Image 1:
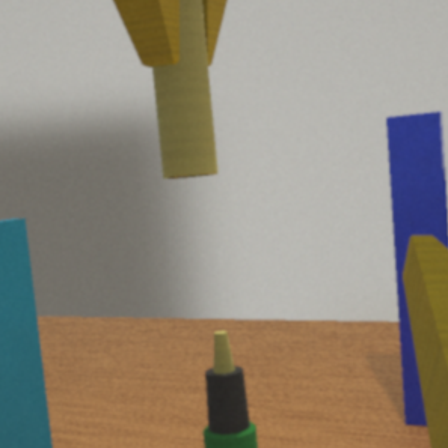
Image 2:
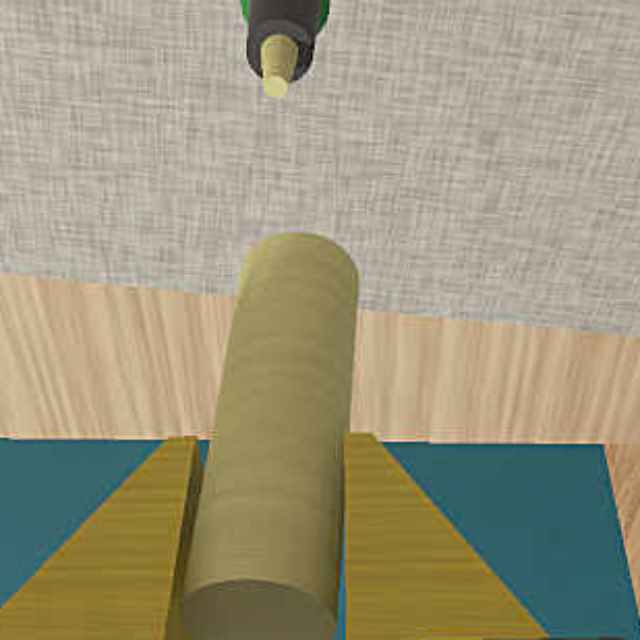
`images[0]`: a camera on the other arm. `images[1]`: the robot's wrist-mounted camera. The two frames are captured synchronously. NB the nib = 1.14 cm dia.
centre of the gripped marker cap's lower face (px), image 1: (190, 176)
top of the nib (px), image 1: (220, 332)
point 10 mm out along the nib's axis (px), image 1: (217, 295)
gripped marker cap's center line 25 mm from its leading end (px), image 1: (181, 77)
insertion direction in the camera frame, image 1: [0.09, 0.99, 0.12]
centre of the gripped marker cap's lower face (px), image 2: (300, 278)
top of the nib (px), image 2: (275, 87)
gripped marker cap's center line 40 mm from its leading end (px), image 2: (266, 552)
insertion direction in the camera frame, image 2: [0.02, -0.74, 0.67]
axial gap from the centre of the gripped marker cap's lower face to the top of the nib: 42 mm
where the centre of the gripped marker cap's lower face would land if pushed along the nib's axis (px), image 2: (312, 98)
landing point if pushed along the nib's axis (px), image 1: (205, 336)
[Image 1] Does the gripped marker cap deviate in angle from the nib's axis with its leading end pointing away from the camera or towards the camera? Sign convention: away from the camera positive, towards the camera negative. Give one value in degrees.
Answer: -3
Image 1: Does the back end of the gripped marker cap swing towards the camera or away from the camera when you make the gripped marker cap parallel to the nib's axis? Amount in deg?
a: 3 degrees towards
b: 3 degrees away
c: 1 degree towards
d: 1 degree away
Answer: a
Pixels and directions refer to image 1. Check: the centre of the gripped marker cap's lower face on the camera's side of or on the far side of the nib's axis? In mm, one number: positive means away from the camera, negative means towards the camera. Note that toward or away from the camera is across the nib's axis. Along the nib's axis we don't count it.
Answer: -4
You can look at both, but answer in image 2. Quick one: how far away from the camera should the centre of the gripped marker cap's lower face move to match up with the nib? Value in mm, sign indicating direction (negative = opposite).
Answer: -1
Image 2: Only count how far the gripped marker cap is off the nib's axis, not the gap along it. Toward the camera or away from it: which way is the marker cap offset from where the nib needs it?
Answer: Away
